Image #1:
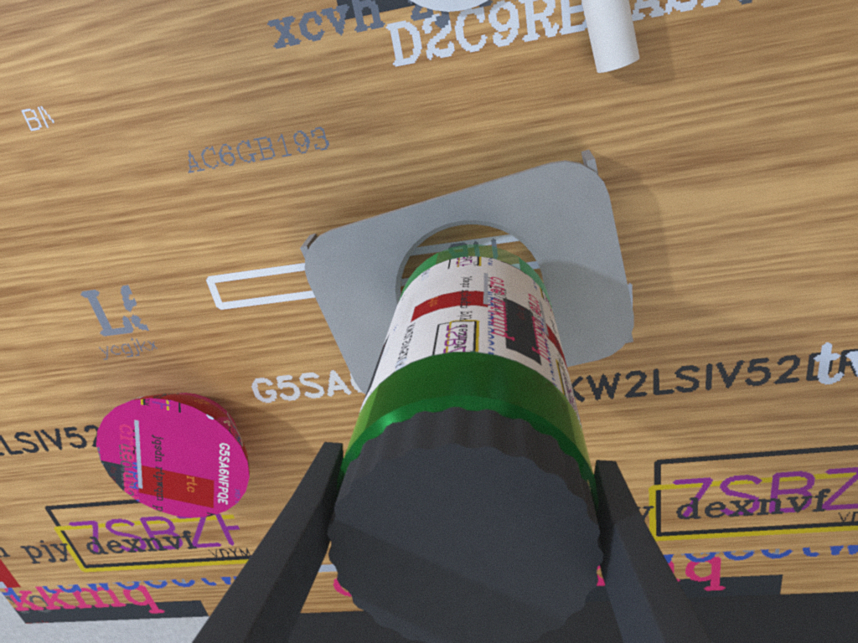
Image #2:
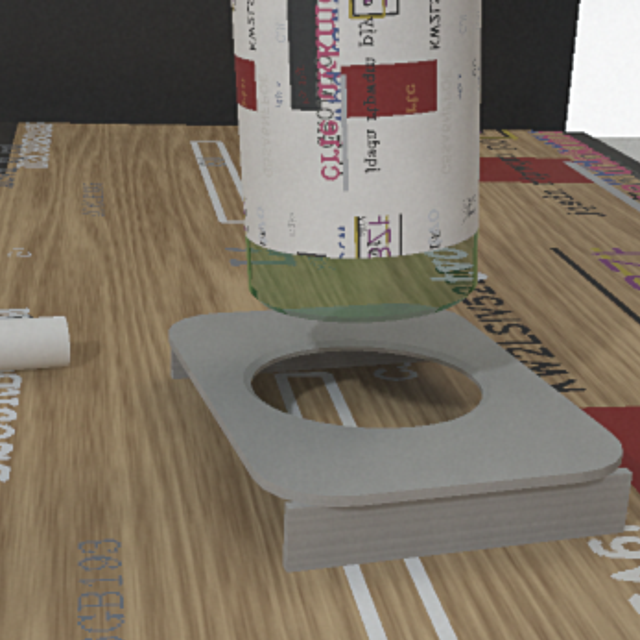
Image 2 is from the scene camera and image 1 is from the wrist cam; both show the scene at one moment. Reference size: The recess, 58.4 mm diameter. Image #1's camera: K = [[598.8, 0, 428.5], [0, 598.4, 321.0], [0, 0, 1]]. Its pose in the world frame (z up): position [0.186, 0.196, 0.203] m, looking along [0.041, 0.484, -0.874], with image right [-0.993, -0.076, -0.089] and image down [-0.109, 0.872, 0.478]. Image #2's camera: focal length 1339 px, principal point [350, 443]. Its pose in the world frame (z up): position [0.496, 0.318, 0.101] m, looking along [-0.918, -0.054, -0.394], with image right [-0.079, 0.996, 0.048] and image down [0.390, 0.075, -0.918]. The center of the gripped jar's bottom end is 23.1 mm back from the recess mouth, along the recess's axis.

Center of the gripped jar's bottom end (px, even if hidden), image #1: [474, 315]
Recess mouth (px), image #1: [471, 293]
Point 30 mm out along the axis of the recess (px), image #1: [469, 329]
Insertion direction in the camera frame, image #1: [0.09, -0.48, 0.87]
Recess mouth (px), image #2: [367, 380]
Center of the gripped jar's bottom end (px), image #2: [362, 289]
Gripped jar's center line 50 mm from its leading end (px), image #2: [358, 80]
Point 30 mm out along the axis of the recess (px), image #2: [373, 264]
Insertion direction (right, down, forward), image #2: [-0.05, 0.92, 0.39]
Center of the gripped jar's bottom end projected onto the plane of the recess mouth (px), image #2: [358, 377]
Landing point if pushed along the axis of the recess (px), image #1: [475, 288]
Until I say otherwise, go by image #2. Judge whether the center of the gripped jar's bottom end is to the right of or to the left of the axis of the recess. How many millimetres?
Left, 2 mm
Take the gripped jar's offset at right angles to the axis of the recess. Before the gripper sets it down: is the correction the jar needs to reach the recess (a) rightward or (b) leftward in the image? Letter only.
a
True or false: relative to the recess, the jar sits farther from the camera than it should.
True
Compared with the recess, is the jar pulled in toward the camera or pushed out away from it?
Pushed out
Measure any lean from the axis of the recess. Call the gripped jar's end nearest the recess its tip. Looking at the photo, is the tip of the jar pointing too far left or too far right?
It's pointing too far right.
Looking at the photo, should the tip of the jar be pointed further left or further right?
It should be pointed further left.
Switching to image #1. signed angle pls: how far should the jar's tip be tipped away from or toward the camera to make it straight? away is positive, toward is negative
-4°
